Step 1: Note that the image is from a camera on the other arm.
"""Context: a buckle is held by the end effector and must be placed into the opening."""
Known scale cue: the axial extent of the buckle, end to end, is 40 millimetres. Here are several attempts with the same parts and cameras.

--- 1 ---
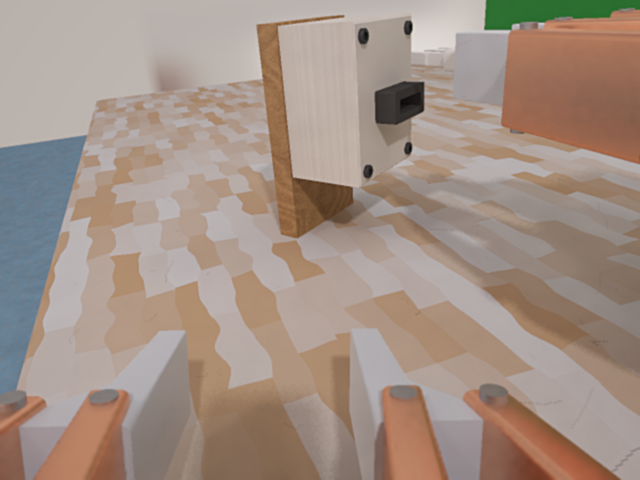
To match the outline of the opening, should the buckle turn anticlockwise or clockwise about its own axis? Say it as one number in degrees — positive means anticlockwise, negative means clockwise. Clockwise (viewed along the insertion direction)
0.2

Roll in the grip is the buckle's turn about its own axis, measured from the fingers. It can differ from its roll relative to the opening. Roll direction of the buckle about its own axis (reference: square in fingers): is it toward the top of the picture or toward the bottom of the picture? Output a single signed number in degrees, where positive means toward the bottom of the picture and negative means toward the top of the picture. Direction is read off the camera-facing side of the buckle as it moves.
0.0

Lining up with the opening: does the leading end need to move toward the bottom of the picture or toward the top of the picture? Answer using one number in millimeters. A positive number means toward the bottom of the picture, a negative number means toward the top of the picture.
18.5

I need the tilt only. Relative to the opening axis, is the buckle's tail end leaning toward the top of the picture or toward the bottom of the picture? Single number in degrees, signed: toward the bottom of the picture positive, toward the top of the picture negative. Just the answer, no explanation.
3.3
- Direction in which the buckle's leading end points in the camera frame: [-0.55, -0.31, 0.78]

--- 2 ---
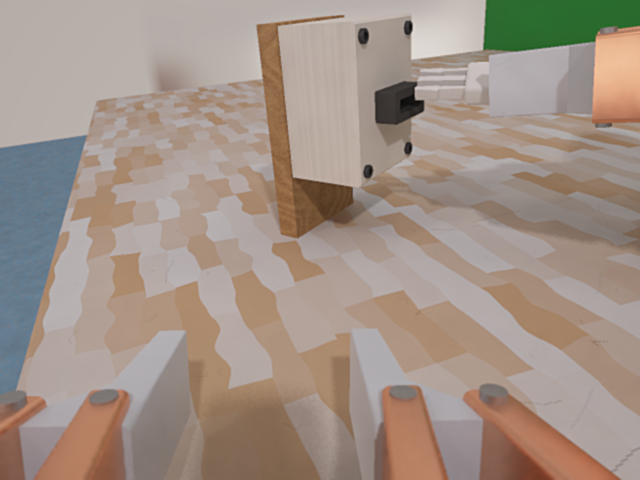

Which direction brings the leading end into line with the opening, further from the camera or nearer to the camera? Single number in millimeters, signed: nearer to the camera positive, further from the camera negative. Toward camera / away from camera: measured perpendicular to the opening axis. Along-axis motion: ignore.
-1.4

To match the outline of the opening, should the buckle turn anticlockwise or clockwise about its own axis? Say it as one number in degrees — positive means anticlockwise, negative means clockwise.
-18.0

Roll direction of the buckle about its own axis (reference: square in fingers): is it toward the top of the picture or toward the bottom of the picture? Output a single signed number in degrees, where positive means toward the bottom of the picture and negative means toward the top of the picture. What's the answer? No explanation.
23.7

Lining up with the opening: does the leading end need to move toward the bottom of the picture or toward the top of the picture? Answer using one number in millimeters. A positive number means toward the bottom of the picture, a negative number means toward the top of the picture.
7.3

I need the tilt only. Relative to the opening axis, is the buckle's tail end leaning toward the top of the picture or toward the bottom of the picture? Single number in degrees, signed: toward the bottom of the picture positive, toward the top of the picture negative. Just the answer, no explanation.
-2.6
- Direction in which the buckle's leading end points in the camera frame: [-0.94, -0.07, 0.32]

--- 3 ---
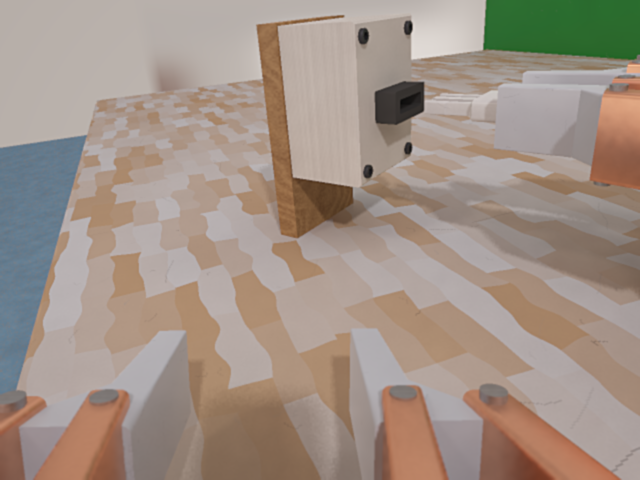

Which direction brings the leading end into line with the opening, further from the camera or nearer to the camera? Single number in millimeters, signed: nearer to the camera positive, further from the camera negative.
0.0

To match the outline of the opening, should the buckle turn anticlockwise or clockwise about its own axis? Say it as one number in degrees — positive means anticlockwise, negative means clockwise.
0.0

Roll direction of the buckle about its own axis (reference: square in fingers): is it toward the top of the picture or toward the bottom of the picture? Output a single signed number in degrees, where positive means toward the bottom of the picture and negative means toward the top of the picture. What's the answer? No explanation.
0.0

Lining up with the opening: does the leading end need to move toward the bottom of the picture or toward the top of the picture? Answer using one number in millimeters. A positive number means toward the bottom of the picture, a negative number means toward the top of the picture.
0.0

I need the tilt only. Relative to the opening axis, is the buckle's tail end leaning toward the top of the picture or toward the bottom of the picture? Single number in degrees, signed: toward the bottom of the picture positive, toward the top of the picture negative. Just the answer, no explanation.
0.0
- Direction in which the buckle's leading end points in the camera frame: [-0.80, -0.19, 0.57]

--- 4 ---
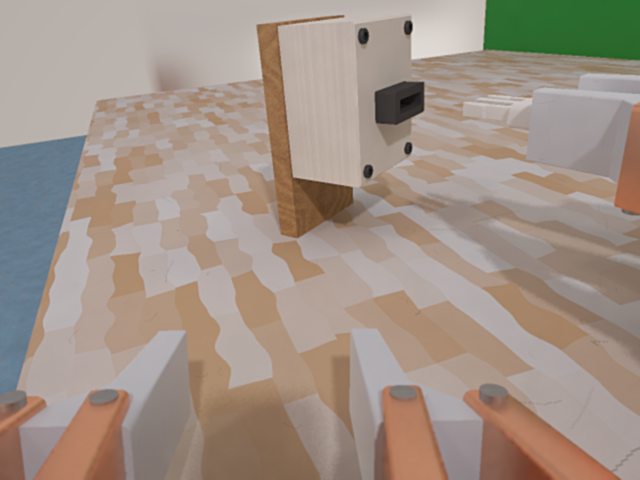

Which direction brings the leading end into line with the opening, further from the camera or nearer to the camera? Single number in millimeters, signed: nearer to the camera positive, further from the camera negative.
-6.4

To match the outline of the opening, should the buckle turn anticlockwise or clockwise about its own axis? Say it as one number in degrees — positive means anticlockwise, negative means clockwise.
0.0

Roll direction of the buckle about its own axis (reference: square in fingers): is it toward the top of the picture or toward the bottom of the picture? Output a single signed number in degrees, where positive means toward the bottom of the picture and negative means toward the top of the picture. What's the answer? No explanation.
0.0

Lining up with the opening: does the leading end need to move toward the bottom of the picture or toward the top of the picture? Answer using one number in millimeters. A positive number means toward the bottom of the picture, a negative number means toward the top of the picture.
0.0

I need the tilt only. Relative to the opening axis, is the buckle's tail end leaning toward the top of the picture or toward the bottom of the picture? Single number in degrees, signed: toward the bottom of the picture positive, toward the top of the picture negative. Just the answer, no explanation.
3.1
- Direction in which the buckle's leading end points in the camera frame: [-0.63, -0.28, 0.73]

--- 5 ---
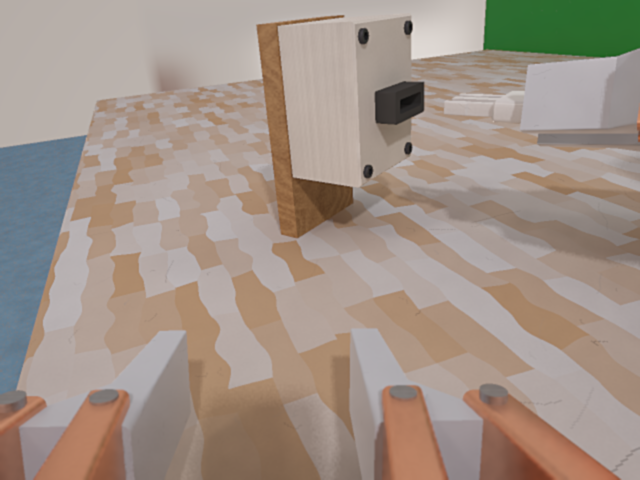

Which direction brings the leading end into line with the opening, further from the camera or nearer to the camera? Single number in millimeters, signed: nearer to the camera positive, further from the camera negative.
0.0

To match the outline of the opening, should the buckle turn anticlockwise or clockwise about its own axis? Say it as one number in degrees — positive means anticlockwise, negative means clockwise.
0.0

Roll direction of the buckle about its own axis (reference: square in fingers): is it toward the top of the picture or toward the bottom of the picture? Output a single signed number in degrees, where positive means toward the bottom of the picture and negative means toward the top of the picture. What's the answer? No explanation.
23.3

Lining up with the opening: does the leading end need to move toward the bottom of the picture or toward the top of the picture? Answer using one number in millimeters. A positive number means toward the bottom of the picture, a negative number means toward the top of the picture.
0.2

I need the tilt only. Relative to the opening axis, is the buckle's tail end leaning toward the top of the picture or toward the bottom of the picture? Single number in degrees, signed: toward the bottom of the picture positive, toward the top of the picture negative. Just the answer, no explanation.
0.3
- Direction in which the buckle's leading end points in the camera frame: [-0.80, -0.19, 0.57]

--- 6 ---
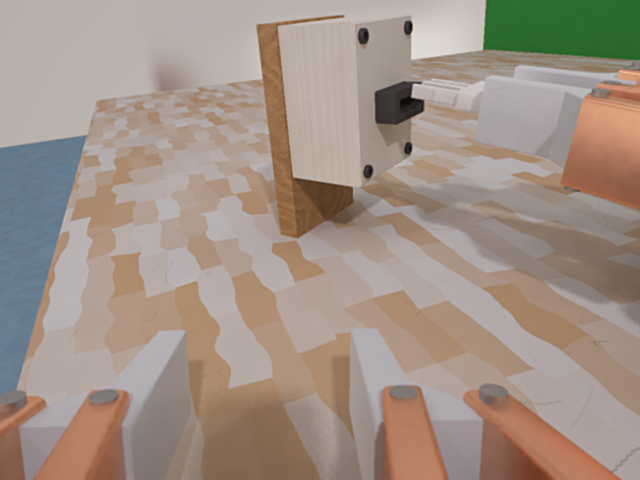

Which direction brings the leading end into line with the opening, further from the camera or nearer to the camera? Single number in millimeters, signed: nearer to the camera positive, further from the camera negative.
-5.2

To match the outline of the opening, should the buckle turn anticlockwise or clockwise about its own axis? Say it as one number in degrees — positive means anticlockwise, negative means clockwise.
1.0

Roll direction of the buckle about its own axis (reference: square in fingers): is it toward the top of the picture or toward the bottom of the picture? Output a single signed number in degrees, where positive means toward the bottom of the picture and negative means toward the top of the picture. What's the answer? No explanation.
0.0

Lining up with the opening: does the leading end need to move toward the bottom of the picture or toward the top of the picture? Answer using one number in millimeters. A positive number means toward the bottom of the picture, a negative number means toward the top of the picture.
5.9

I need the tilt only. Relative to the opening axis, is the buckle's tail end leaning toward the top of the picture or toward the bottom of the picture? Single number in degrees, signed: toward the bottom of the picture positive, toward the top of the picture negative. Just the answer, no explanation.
7.0
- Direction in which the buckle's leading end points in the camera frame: [-0.78, -0.31, 0.55]

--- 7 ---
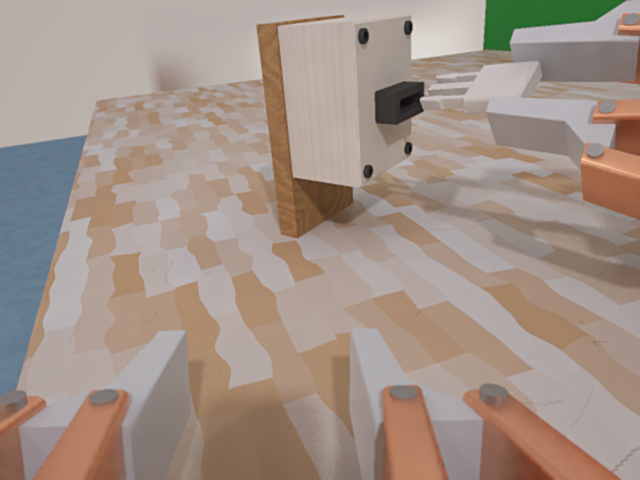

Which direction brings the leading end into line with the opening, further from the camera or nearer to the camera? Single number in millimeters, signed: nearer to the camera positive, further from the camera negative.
3.2

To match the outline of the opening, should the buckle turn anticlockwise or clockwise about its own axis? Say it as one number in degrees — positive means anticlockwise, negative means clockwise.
-25.3

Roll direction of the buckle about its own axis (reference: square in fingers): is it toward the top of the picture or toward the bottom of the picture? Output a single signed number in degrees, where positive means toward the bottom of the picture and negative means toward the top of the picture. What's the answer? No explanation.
-17.8

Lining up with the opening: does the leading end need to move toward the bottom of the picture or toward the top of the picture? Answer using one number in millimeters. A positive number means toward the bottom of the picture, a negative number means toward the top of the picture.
4.3

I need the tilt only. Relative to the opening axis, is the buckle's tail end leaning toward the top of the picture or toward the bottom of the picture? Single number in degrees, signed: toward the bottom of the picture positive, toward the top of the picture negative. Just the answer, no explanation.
-4.5
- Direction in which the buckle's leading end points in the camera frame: [-0.74, -0.13, 0.67]

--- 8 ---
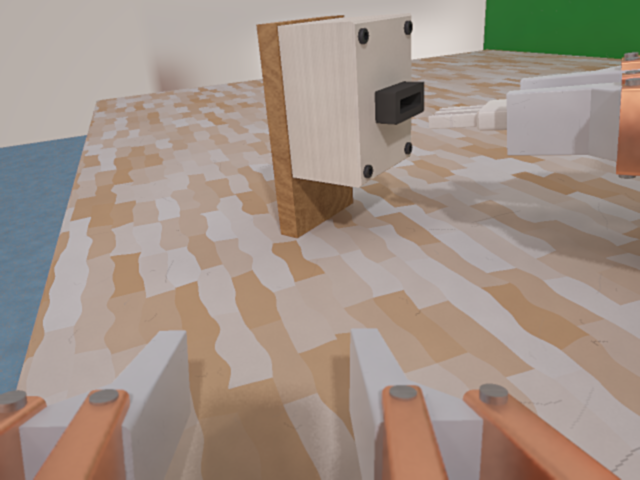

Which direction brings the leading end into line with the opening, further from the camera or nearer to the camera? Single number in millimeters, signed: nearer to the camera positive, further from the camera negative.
1.2

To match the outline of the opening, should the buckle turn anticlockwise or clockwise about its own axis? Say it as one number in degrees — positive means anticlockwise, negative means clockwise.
0.0

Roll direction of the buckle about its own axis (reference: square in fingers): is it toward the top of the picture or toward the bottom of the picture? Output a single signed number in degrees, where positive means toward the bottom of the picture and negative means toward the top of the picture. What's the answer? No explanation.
0.0

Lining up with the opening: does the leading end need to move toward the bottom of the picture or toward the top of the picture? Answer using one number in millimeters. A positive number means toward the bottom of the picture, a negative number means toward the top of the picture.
-5.9

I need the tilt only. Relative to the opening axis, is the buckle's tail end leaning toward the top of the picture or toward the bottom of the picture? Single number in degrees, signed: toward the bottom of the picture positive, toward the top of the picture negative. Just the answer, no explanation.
-6.6
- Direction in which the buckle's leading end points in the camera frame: [-0.86, -0.06, 0.51]
